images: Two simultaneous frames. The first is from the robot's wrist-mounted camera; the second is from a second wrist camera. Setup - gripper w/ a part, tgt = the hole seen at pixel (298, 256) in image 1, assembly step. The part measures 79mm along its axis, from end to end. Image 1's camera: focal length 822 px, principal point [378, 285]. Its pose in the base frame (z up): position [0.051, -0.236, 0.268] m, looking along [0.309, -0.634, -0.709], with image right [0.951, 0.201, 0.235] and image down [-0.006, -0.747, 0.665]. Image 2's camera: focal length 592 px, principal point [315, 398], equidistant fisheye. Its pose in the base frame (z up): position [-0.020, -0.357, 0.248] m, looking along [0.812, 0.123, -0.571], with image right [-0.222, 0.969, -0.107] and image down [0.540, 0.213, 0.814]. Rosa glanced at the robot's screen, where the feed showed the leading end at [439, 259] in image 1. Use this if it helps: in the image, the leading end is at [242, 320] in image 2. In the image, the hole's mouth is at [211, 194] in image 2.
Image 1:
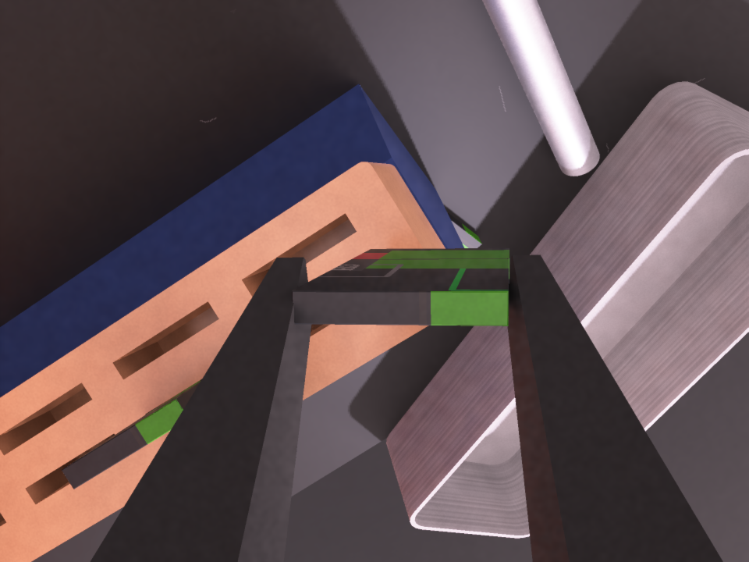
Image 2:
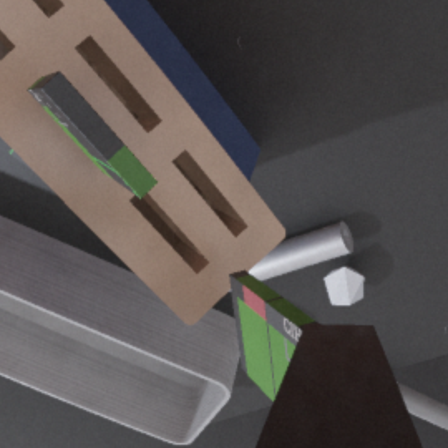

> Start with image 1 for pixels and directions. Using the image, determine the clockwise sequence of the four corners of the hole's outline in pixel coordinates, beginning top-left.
[241, 279], [345, 213], [356, 231], [252, 297]
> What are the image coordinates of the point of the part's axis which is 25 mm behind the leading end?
[430, 270]
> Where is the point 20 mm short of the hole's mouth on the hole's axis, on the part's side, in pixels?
[278, 263]
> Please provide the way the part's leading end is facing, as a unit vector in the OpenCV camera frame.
[0.16, -0.13, 0.98]
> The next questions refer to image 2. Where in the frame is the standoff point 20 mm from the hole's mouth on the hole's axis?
[234, 206]
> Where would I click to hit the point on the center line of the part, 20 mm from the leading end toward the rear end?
[268, 343]
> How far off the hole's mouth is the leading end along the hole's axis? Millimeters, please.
14.2 mm
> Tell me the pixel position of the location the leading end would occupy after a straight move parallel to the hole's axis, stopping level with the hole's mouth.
[227, 306]
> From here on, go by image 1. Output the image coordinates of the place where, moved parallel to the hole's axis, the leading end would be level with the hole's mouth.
[443, 254]
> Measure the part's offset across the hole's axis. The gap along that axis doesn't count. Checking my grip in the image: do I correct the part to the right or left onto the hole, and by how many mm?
Left, 41.1 mm
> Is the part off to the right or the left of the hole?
It's off to the right.
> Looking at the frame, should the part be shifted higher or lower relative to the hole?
Lower
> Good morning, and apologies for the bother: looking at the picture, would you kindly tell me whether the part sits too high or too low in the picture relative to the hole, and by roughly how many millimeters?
Too high, by 1.2 mm
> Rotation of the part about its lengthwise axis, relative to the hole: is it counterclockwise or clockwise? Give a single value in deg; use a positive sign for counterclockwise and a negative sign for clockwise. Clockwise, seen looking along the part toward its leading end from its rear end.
-31
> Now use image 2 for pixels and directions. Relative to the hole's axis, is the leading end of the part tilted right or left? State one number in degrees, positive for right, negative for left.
0
